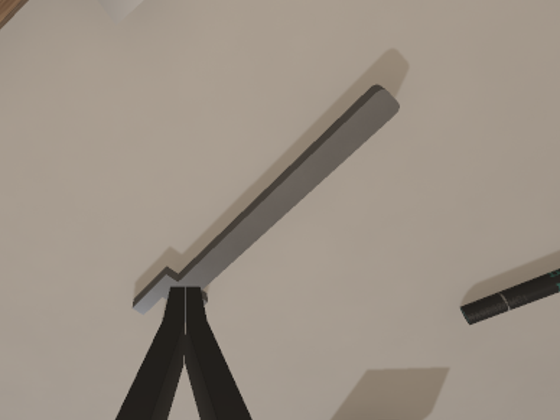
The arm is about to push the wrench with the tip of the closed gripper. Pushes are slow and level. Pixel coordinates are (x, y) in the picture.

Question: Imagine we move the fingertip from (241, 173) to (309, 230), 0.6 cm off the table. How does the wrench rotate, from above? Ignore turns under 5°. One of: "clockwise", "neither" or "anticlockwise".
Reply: clockwise
